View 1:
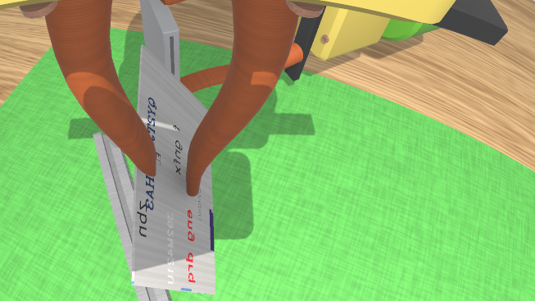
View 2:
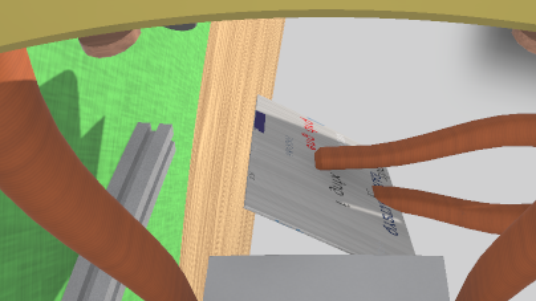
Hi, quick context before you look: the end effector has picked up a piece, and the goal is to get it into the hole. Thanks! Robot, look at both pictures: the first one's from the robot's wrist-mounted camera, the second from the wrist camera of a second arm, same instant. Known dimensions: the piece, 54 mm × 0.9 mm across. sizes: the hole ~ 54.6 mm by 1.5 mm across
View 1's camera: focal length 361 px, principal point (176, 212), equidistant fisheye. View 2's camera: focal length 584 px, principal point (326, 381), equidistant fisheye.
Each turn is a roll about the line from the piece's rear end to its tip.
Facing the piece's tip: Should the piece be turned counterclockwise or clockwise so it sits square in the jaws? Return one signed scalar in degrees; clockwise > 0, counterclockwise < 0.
-31
